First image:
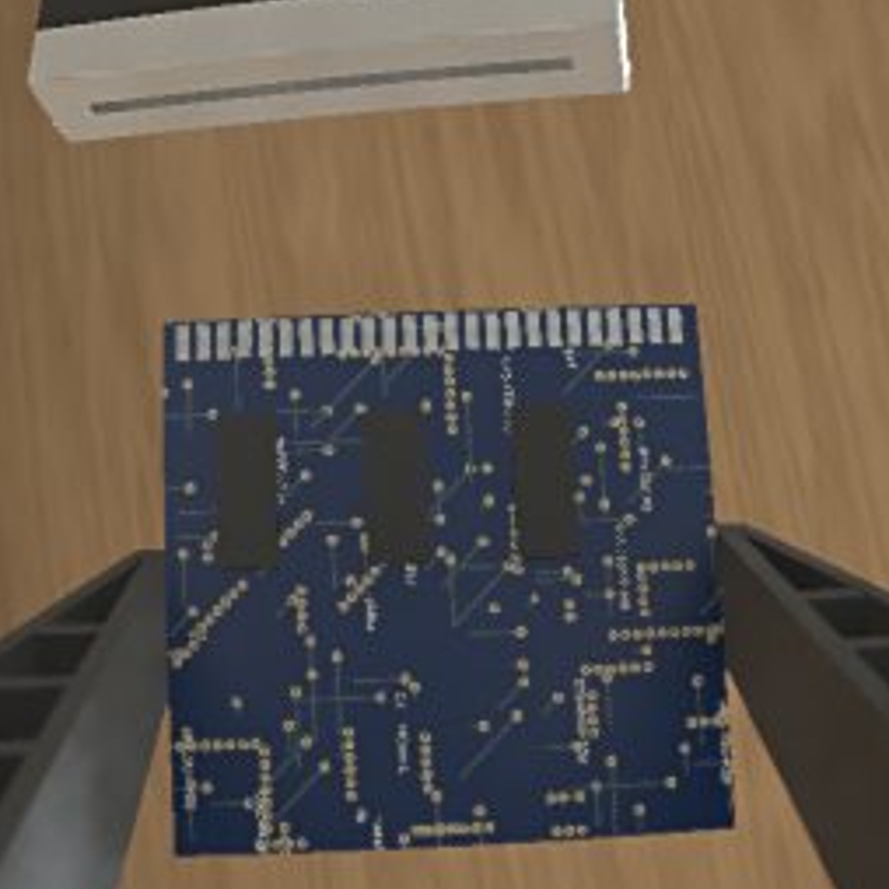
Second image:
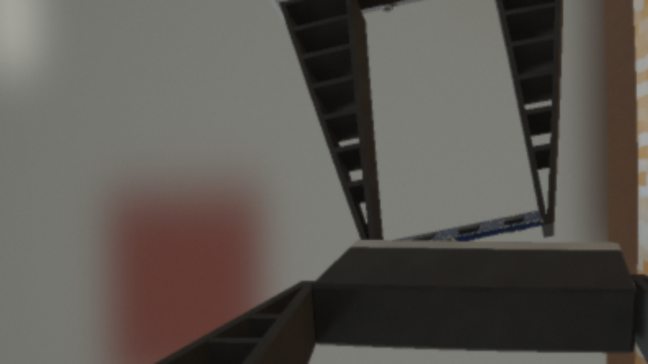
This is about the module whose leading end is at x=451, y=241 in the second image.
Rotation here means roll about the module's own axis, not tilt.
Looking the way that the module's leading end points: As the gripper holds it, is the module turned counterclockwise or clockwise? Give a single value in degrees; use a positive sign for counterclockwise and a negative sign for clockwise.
-1
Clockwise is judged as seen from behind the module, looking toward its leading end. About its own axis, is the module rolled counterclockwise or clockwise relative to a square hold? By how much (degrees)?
clockwise, 1°
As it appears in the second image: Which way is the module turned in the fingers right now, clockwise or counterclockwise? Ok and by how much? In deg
counterclockwise, 1°
